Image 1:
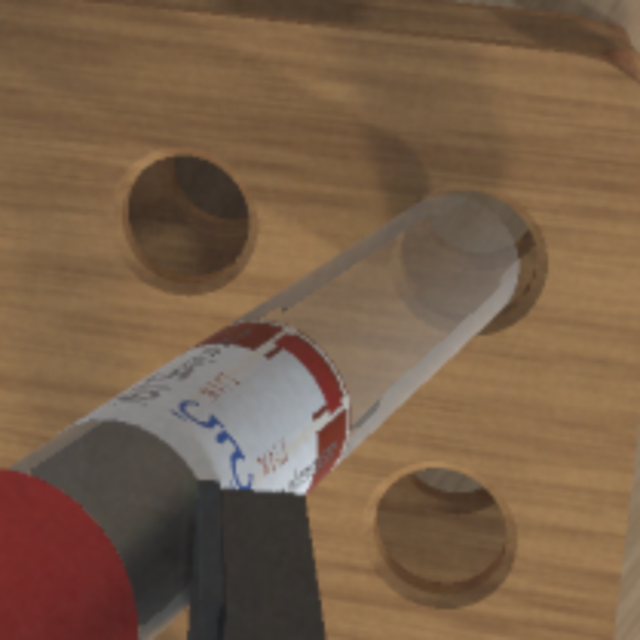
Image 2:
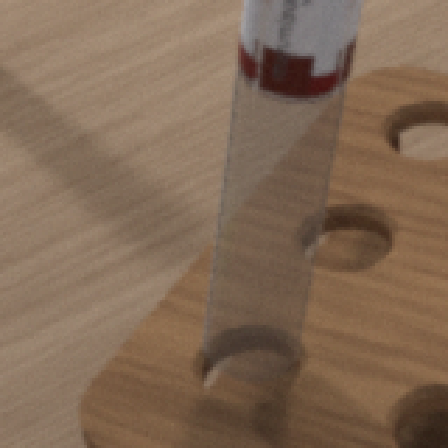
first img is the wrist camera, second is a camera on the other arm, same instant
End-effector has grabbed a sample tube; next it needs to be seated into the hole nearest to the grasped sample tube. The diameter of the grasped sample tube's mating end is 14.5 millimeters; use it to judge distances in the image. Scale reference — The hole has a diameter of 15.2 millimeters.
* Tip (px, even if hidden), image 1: [455, 259]
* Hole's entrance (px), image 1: [467, 259]
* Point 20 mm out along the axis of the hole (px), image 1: [458, 311]
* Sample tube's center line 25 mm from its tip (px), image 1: [383, 315]
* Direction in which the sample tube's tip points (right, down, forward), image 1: [0.44, -0.09, 0.89]
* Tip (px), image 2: [250, 348]
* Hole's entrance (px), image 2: [250, 363]
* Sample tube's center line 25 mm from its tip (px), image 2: [268, 232]
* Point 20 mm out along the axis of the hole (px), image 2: [236, 263]
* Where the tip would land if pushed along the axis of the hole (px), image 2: [253, 370]
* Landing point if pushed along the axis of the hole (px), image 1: [457, 248]

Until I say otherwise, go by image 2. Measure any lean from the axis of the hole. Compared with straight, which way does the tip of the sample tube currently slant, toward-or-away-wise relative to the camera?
Away from the camera

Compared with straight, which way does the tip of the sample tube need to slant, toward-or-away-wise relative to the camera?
Toward the camera

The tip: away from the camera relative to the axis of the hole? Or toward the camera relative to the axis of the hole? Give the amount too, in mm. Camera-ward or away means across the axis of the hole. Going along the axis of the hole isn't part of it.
1.7 mm toward

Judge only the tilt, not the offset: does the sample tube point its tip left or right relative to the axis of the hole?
Left

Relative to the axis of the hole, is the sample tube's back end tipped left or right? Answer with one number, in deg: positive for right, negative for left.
11

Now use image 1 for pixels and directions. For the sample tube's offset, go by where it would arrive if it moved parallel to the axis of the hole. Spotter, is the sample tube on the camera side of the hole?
Yes

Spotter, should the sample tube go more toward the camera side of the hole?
No
